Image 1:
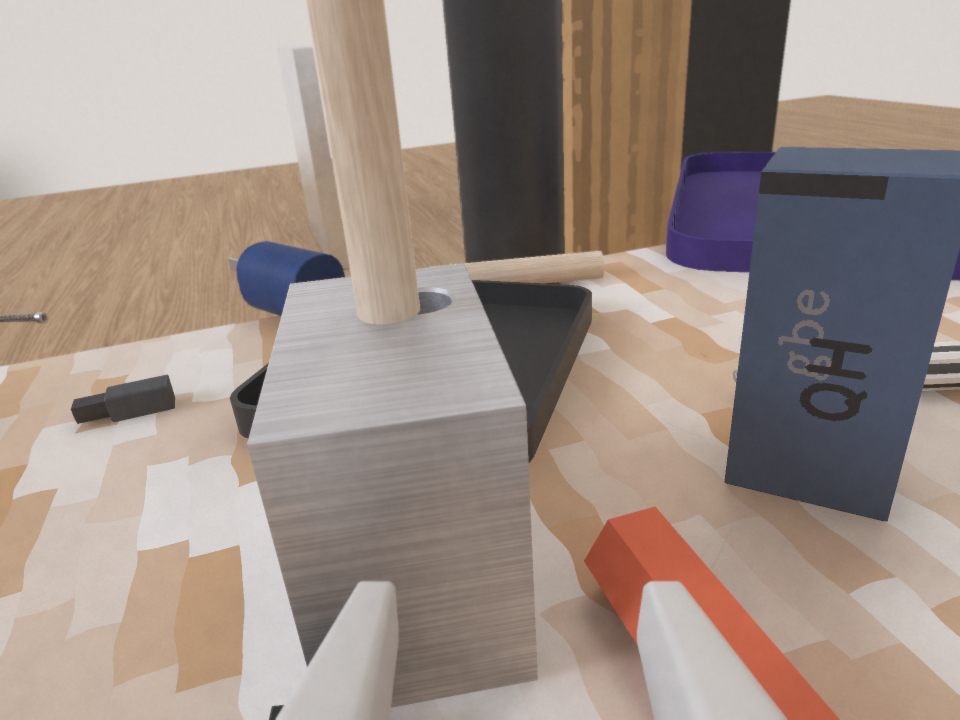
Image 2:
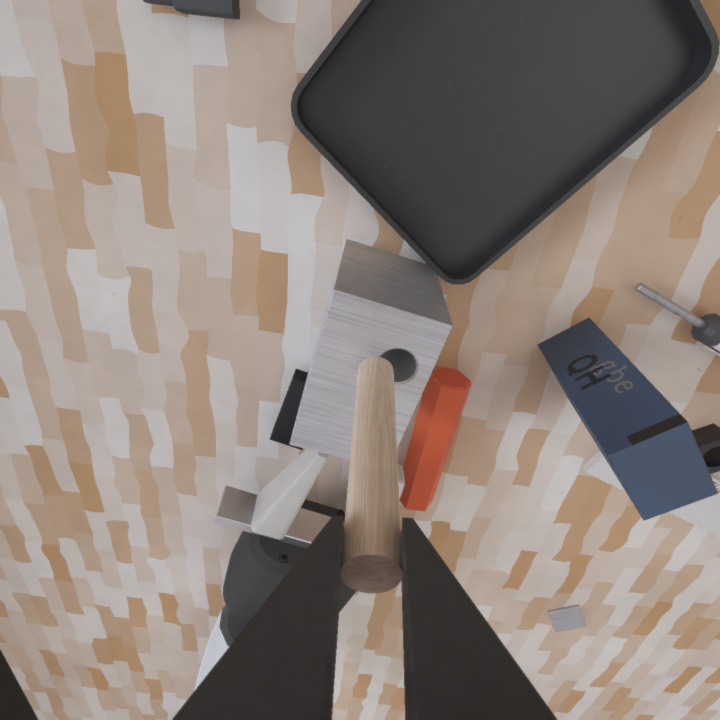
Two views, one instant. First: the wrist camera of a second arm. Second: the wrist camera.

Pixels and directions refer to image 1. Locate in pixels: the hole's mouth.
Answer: (419, 300)
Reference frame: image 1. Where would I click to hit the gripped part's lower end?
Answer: (389, 311)
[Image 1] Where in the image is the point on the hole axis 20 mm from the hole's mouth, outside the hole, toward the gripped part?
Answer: (409, 217)
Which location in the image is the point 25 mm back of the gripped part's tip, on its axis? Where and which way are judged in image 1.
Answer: (373, 203)
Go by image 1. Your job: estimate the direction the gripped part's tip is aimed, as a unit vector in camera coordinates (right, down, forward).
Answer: [0.07, 0.89, 0.45]
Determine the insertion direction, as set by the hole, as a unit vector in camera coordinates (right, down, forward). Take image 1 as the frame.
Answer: [0.07, 0.89, 0.45]
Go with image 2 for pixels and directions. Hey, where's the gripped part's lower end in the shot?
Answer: (375, 372)
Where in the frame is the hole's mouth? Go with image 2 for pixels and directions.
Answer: (397, 366)
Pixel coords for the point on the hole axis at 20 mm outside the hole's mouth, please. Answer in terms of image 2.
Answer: (398, 395)
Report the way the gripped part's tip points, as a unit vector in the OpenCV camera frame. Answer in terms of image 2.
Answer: [0.04, -0.52, 0.85]
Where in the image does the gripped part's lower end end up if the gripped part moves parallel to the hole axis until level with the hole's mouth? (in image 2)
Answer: (375, 372)
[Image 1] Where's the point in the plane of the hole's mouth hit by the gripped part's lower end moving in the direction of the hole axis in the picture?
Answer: (389, 312)
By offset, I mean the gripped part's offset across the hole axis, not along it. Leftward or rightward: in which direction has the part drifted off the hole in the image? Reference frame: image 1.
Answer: Leftward
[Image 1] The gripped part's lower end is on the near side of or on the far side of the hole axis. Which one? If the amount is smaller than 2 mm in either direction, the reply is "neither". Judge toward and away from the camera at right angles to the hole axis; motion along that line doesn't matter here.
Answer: near side
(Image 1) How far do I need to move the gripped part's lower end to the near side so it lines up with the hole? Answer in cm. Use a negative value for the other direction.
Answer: -0.50
